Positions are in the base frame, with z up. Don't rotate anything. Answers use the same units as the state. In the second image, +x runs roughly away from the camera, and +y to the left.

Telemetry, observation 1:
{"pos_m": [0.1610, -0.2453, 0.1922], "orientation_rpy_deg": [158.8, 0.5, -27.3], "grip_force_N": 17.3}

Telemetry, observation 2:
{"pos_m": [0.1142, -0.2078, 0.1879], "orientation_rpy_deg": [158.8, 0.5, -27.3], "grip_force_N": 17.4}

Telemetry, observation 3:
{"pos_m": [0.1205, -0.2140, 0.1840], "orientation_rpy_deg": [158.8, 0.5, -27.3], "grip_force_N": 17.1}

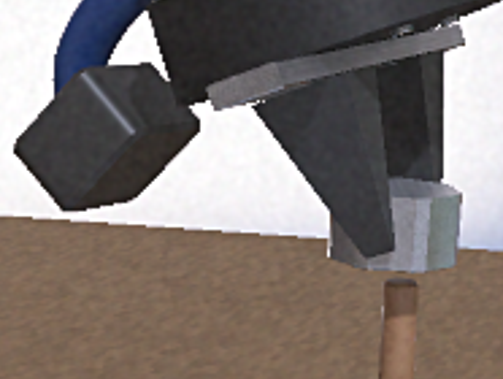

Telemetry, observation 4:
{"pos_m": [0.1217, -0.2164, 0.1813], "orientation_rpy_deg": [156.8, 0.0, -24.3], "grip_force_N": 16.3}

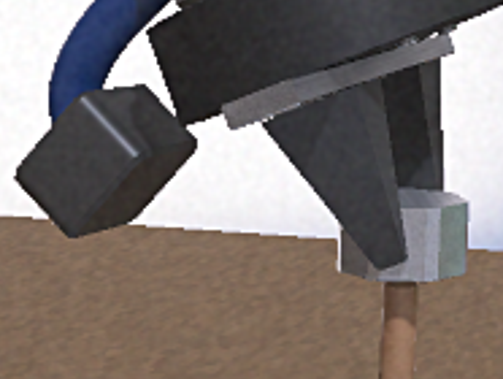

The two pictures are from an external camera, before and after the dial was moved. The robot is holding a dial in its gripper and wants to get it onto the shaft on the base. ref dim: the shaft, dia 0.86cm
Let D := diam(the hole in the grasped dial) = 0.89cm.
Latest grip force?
16.3 N
